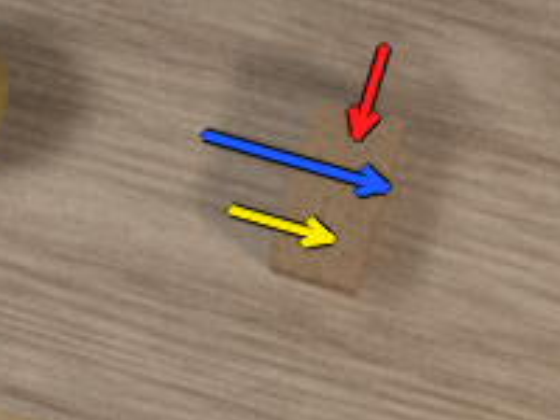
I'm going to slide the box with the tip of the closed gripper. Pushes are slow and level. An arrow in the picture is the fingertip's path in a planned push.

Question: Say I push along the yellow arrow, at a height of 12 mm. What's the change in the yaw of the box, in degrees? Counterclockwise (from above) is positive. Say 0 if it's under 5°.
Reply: 34
